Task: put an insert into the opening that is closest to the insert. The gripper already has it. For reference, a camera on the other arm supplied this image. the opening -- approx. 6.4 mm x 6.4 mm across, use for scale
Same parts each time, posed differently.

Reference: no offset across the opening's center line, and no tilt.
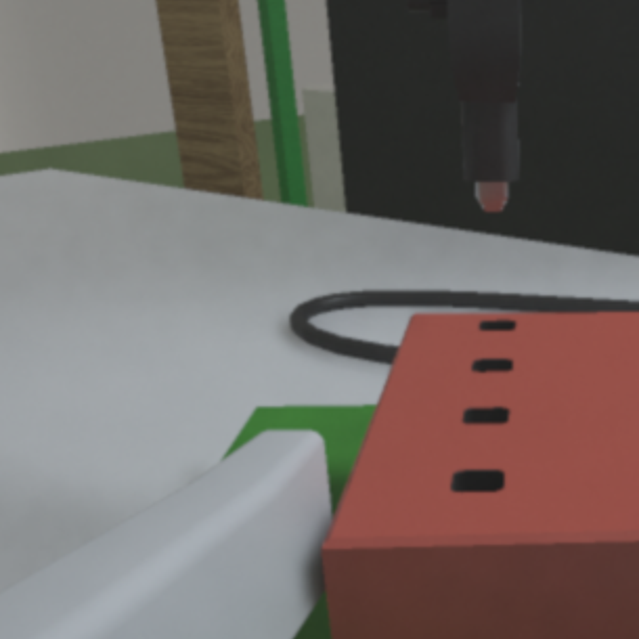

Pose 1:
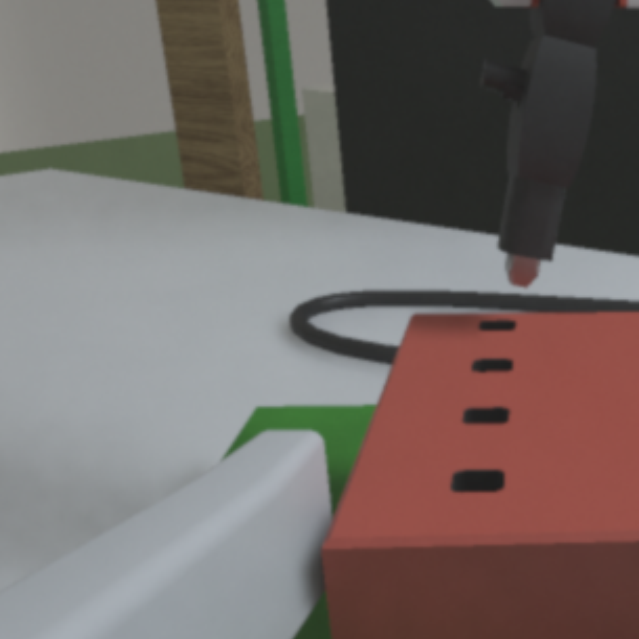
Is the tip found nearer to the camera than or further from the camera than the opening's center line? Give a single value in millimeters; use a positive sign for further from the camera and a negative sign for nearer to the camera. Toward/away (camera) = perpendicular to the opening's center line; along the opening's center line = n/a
-1.7
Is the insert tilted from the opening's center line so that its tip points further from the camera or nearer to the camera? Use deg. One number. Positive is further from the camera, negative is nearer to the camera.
-9
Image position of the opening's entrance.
(497, 325)

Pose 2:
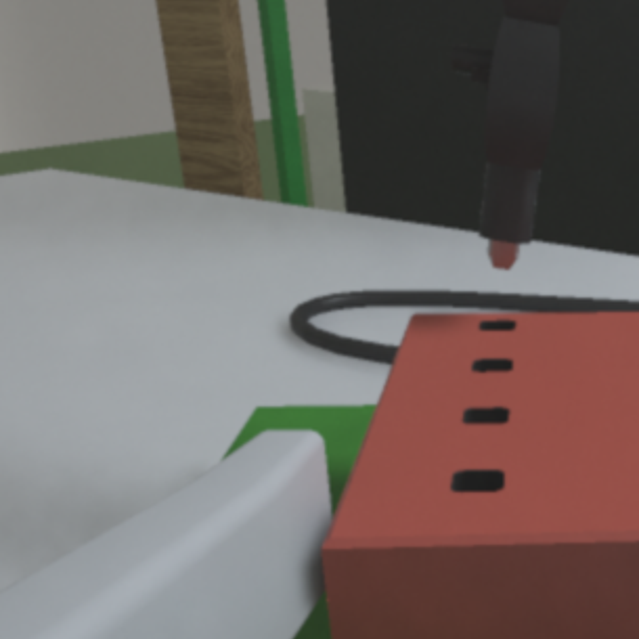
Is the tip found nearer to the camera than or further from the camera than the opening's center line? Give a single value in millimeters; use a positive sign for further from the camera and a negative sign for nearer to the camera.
+1.1
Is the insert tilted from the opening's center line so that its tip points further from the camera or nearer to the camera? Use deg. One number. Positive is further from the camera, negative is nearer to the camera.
-2
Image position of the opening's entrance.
(497, 325)

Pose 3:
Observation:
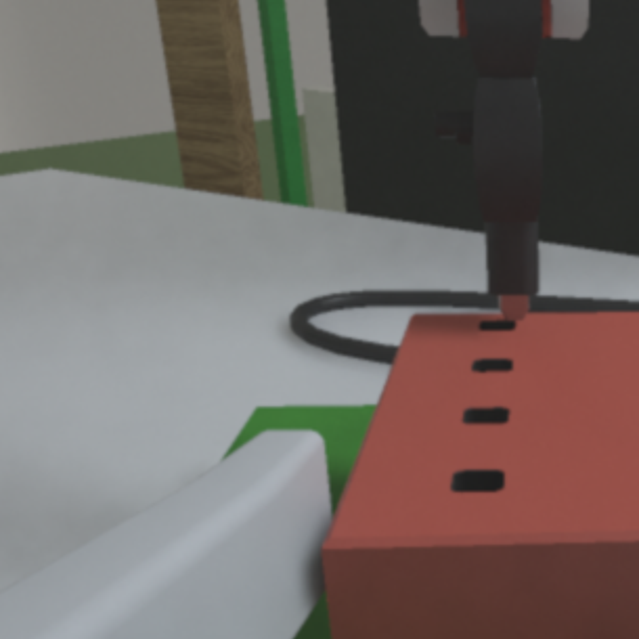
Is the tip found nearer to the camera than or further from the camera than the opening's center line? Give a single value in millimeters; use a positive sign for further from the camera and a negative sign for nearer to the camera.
-1.2
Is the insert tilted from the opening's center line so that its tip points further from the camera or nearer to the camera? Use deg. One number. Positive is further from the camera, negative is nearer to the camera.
-2
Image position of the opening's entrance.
(497, 325)

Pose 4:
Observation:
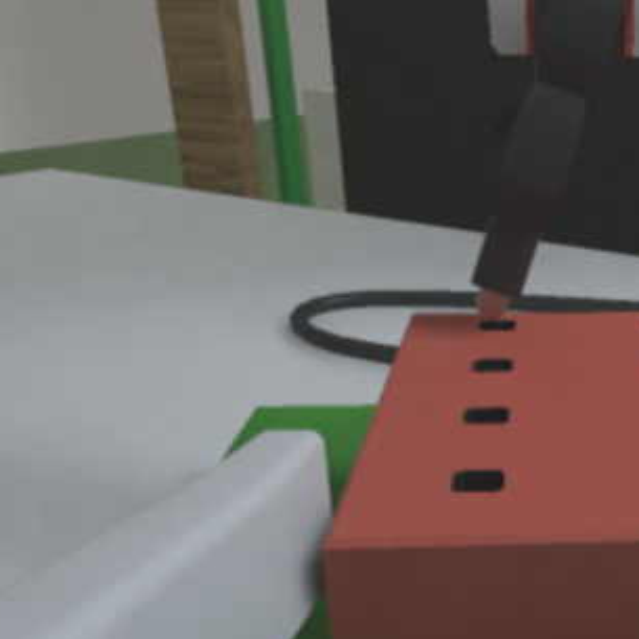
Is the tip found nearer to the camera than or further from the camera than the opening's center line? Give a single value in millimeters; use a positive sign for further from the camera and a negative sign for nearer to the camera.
-1.2
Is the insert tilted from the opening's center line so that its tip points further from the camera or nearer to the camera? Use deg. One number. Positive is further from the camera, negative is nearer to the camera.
-6
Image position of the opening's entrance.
(497, 325)

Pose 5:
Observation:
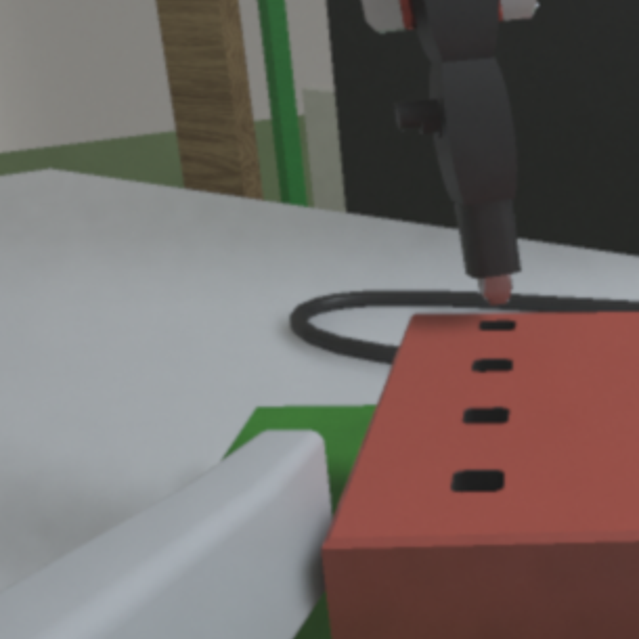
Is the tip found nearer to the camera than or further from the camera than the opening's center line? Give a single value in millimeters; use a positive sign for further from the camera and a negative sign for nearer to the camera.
+1.7
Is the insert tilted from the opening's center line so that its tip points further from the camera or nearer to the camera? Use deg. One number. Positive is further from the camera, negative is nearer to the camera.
-6
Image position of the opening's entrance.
(497, 325)

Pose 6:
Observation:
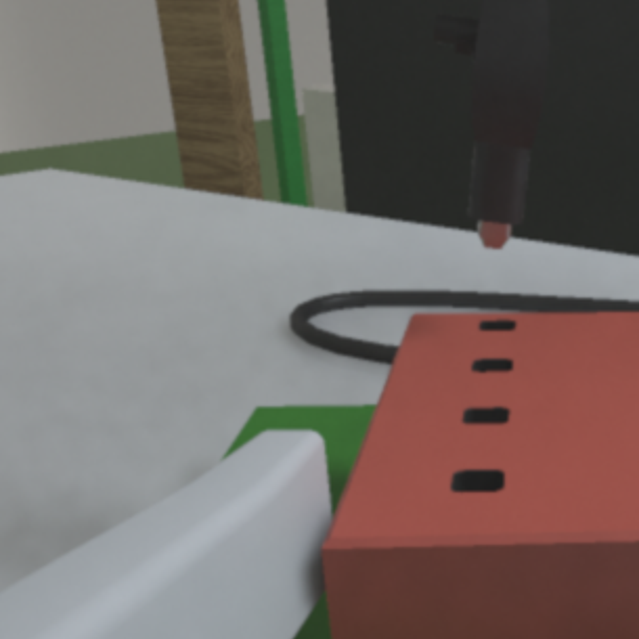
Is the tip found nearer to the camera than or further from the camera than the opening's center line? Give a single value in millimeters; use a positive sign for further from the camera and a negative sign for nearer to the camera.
-4.3
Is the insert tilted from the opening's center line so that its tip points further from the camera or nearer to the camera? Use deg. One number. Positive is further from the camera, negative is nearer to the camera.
+3
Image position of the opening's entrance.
(497, 325)

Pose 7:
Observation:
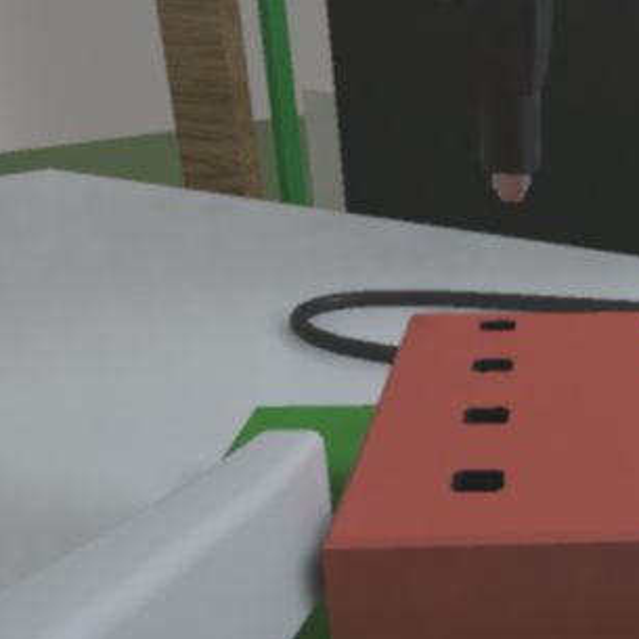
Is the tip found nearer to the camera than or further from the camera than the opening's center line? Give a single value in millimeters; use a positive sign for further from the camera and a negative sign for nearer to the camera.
-1.2
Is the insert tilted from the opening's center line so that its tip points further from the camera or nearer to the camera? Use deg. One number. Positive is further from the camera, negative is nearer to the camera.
+5
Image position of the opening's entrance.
(497, 325)
